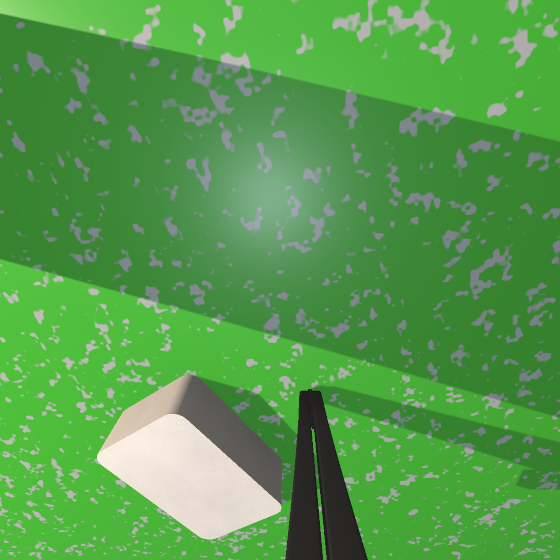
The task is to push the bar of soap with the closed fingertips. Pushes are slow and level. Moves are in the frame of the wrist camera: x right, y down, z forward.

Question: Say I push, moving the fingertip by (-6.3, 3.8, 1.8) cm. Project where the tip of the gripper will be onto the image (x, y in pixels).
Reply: (199, 449)

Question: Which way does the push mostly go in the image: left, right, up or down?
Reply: left

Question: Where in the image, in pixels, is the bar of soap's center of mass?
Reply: (199, 461)

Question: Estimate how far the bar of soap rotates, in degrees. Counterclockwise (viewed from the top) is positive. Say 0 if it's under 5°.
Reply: 0
